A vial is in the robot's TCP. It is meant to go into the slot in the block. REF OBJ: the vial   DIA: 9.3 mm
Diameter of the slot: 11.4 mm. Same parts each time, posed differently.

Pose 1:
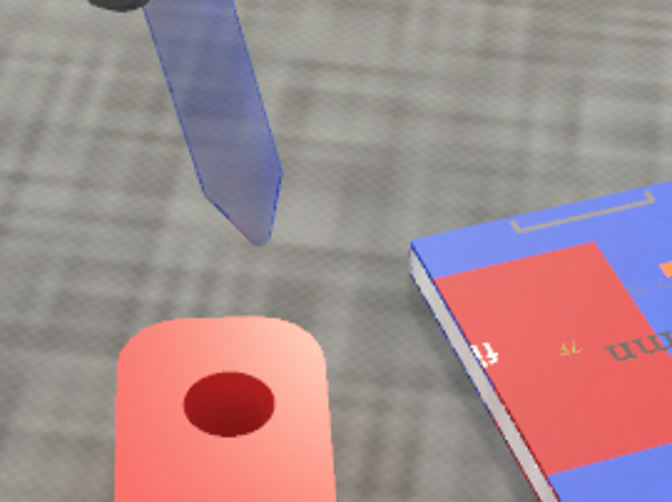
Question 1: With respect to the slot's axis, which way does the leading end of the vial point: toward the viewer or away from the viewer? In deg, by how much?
toward, 5°

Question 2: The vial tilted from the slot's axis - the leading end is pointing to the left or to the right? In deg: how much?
right, 13°

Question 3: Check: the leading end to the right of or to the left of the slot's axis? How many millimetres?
right, 4.2 mm

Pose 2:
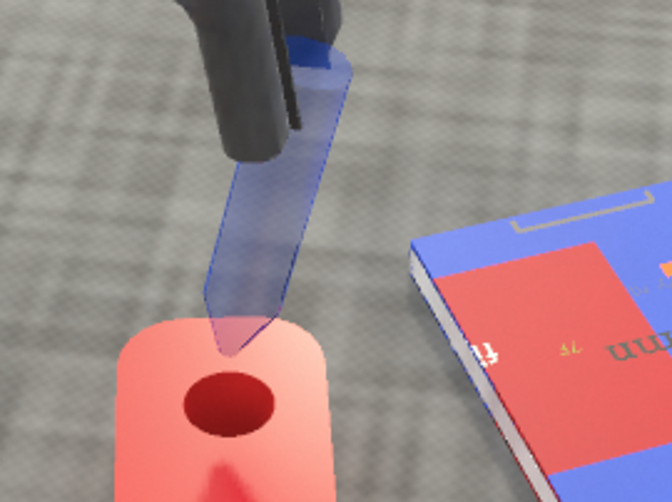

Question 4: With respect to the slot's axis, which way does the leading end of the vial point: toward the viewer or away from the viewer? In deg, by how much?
toward, 1°

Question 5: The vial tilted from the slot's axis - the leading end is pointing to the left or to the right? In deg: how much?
left, 13°

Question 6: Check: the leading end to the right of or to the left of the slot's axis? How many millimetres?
0.0 mm

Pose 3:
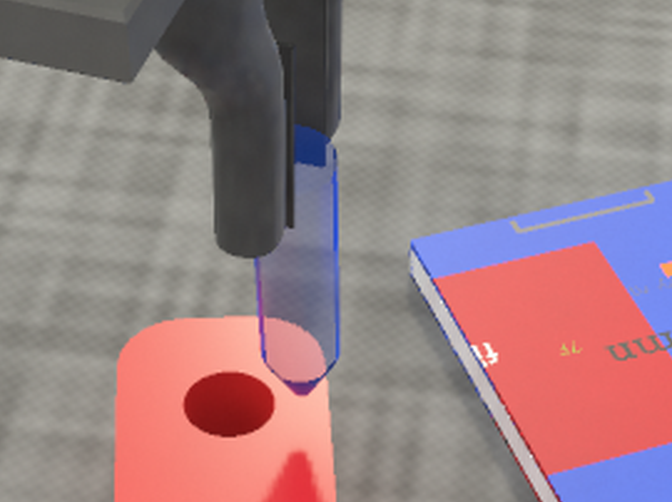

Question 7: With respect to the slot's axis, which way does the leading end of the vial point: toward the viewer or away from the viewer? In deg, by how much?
away, 11°

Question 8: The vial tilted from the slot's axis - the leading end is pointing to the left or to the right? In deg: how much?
right, 2°

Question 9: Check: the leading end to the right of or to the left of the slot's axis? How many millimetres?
right, 8.9 mm

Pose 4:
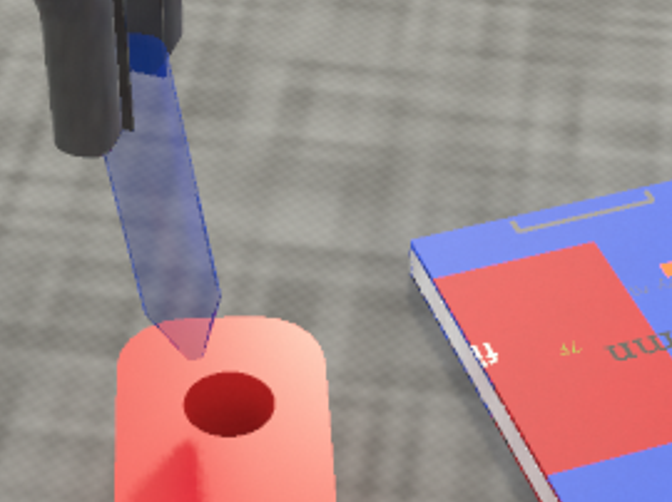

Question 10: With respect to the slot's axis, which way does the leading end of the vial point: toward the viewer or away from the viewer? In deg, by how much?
toward, 4°

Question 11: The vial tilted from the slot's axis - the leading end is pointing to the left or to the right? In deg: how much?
right, 8°

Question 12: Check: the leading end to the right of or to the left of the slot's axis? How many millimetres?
left, 4.0 mm
